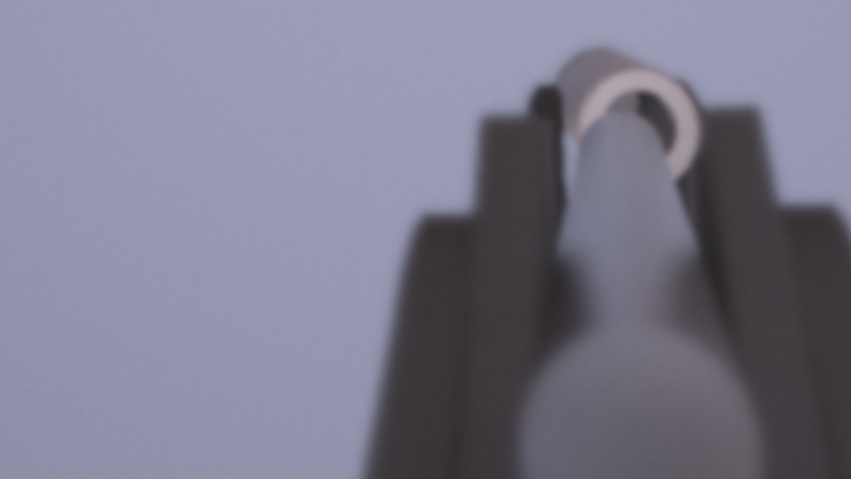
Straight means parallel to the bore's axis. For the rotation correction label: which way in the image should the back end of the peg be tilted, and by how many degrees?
Right, 8.2°

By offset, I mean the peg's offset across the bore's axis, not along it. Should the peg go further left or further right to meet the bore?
right

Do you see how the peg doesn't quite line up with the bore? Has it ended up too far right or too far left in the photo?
It's ended up too far left.

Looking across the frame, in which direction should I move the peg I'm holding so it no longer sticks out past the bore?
To the right.
